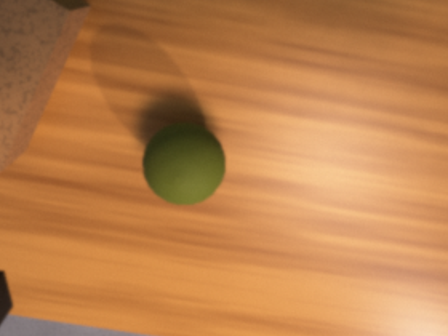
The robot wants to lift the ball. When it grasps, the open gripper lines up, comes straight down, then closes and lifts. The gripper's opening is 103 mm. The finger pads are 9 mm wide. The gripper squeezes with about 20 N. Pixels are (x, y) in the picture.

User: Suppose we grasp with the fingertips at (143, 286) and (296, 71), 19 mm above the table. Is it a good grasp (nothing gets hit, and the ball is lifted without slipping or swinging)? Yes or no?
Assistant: No
